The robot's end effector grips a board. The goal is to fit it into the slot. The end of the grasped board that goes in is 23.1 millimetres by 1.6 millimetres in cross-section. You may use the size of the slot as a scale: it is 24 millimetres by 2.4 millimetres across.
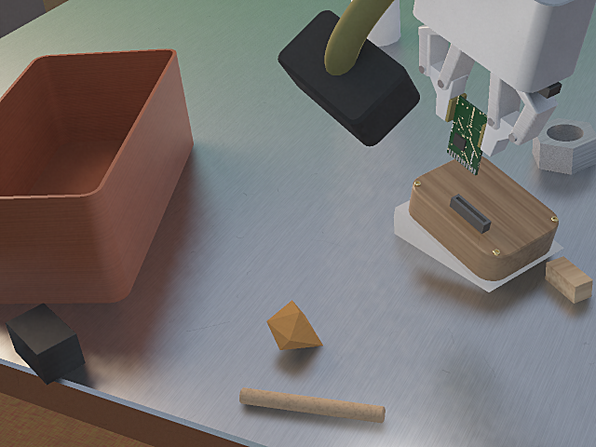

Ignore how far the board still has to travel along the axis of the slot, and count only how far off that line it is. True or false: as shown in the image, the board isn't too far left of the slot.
False
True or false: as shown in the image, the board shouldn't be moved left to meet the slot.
True
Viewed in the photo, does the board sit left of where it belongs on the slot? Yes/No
Yes
